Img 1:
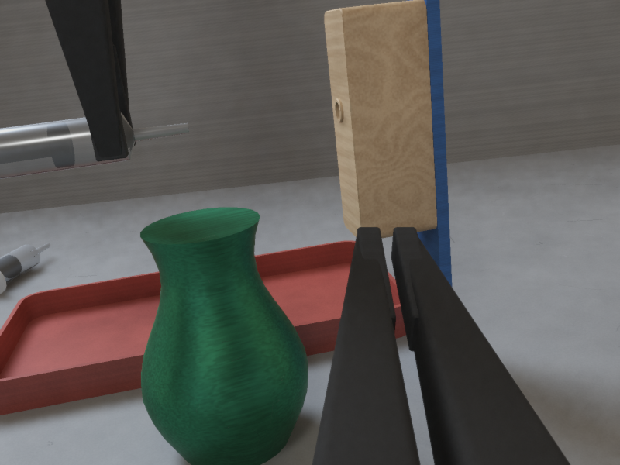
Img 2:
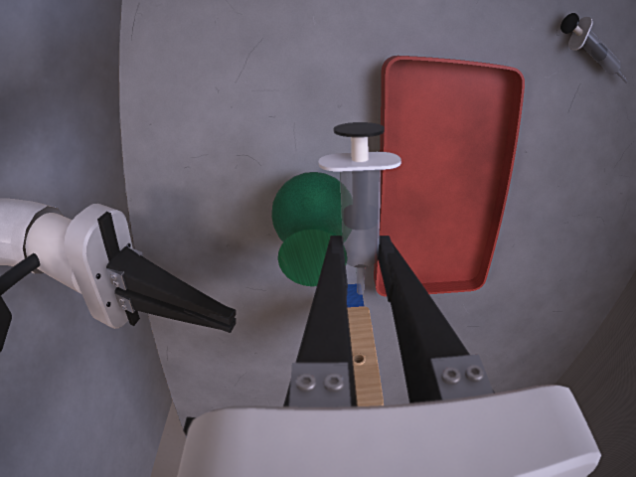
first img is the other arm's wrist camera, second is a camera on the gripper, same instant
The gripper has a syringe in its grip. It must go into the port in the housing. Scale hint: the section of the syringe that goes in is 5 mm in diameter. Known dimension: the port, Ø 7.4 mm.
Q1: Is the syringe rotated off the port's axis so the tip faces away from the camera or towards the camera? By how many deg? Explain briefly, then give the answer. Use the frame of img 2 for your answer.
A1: Tip at (360, 292)
50 mm back along its center line: (360, 215)
If it were straight, that would be at (360, 215)
The difference has a component of 0.0 px away from the camera
At about 0.95 px/mm, that's 0.0 / 0.95 = 0.0 mm
Its rear end leans asin(0.0 / 50) = 0° that way
So: 0°
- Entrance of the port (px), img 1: (337, 110)
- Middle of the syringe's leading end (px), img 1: (188, 127)
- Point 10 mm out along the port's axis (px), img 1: (314, 114)
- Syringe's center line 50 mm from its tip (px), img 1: (59, 145)
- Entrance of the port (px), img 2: (358, 358)
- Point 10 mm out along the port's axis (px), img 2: (358, 349)
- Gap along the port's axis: 62.5 mm
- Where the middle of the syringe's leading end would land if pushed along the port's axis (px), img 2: (359, 360)
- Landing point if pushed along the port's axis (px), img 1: (337, 107)
